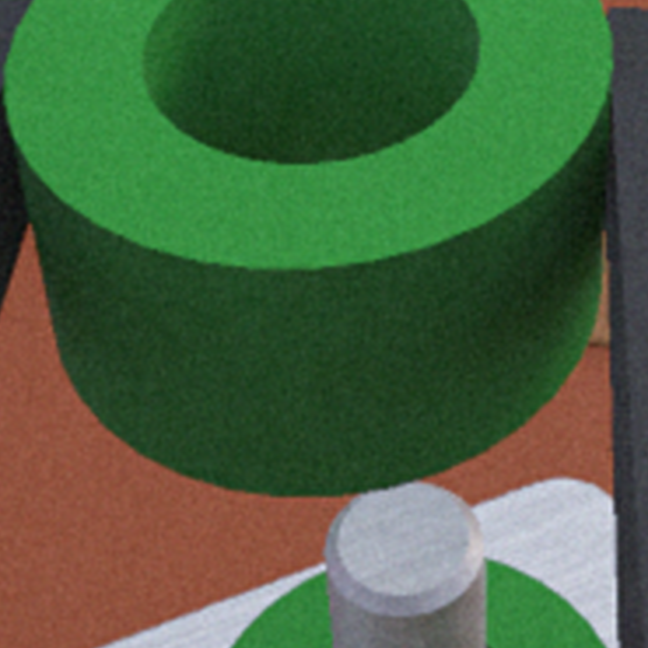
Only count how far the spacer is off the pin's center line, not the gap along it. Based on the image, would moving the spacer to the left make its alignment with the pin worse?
Yes

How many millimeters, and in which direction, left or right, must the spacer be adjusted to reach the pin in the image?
4 mm, right

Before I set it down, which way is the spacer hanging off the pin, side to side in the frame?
Left

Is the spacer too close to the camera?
No.

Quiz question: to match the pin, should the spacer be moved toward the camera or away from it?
Toward it
